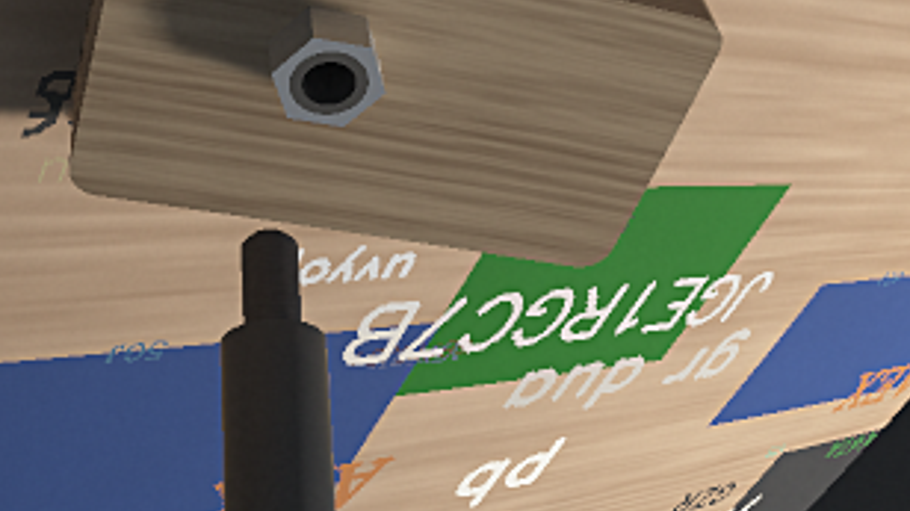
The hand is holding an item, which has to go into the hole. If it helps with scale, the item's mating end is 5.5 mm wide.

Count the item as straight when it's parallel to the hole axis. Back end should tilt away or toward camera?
toward
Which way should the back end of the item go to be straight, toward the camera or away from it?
Toward the camera, by 16°.
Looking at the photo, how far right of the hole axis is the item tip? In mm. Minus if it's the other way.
-8.0
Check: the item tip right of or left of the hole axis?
left
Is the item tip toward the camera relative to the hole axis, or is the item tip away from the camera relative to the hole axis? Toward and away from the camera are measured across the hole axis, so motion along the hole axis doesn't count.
toward
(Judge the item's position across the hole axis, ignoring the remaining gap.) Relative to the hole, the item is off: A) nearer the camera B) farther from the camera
A
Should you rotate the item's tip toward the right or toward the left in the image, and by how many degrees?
Toward the left, 3°
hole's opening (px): (329, 83)
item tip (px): (268, 238)
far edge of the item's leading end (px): (270, 248)
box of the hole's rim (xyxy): [301, 61, 356, 104]
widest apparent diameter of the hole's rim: 55 px
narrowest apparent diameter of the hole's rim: 43 px
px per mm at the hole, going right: 9.1
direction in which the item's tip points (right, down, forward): [0.00, -0.89, 0.45]
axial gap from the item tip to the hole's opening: 25.9 mm
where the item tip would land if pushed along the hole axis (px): (254, 74)
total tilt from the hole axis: 17 degrees
